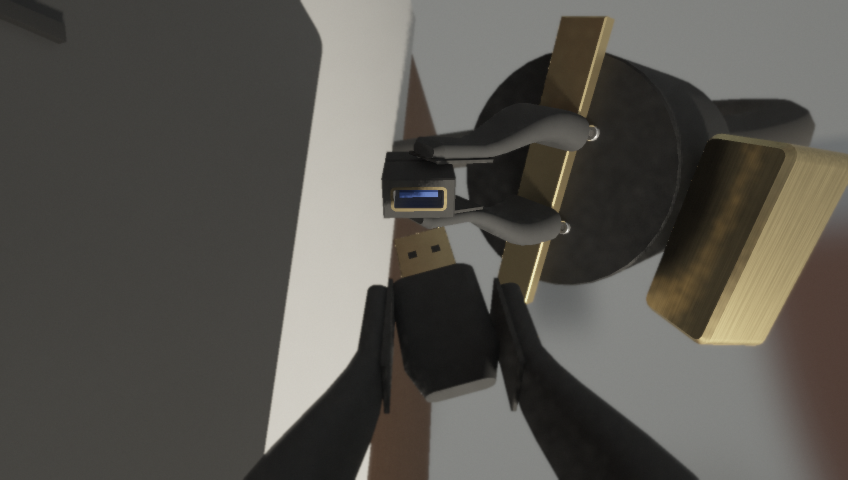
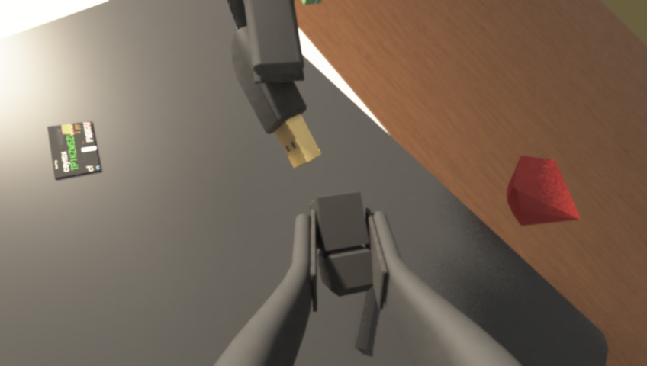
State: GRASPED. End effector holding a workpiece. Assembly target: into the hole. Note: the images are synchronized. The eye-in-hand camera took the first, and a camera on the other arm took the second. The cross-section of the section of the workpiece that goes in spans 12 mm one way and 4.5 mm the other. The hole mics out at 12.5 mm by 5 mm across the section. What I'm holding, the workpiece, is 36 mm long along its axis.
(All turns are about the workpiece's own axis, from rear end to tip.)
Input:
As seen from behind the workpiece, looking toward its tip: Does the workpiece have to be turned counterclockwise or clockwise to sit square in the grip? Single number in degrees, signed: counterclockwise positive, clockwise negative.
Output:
-9.8
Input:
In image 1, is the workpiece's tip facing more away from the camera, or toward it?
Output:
away
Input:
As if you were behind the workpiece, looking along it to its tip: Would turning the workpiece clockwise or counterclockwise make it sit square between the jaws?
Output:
clockwise
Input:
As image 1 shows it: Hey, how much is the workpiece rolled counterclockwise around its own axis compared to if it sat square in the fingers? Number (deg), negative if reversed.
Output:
9.8
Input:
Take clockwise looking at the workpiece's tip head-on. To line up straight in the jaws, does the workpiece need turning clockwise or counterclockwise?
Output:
counterclockwise
